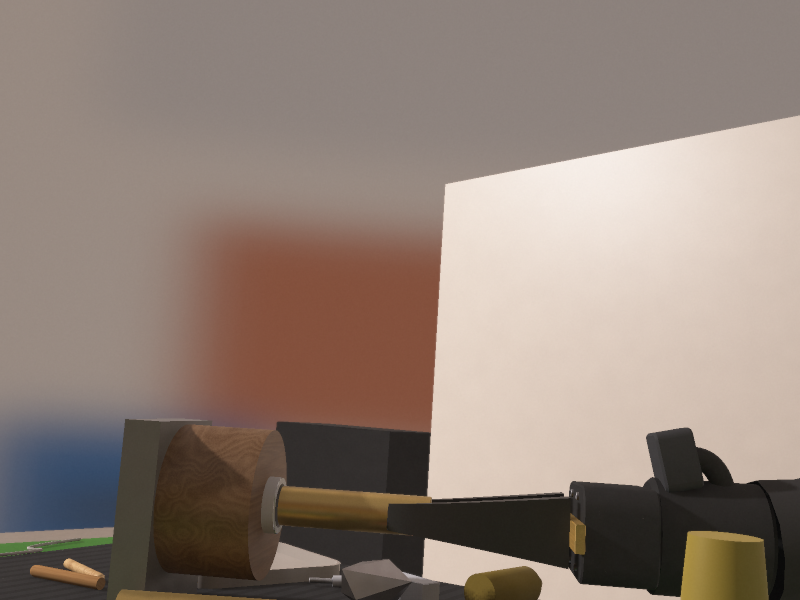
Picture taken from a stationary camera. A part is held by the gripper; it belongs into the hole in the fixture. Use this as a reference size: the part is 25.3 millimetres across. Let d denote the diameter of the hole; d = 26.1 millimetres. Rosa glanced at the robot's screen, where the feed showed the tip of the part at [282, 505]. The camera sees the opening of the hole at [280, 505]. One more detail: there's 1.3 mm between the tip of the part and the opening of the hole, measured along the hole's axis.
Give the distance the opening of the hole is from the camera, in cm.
58.6 cm

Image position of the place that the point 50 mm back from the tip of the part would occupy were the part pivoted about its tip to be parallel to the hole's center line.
[357, 511]

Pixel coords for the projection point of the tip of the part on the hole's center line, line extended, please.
[282, 505]

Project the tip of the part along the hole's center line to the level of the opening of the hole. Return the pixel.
[280, 505]
